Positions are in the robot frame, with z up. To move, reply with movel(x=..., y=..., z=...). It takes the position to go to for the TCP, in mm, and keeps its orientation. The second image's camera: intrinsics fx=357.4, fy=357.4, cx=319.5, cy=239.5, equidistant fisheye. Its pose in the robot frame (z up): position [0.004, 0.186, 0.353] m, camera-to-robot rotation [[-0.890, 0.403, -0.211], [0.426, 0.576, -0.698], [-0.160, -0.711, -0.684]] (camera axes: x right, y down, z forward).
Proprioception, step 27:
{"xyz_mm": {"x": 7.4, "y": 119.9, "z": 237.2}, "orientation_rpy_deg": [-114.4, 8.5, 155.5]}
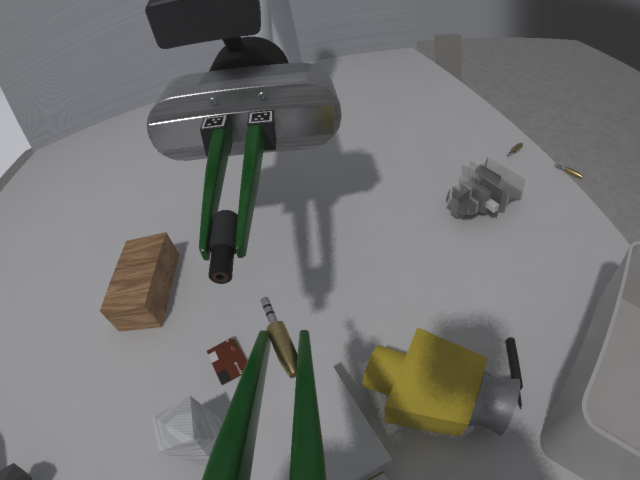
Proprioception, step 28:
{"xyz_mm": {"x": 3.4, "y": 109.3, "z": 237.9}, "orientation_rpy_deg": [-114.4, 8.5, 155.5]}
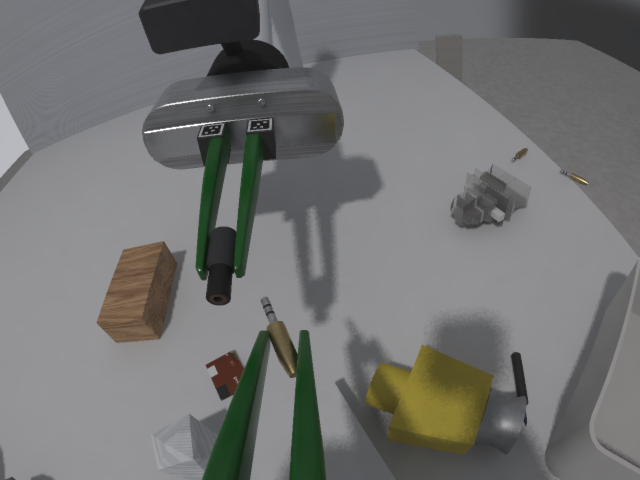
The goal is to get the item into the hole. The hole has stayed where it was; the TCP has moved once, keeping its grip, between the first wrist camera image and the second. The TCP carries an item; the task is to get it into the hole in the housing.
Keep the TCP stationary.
movel(x=3.4, y=109.3, z=237.9)
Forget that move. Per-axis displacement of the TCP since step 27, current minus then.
{"x": -4.0, "y": -10.6, "z": 0.7}
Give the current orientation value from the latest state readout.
[-114.4, 8.5, 155.5]
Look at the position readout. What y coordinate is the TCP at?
109.3
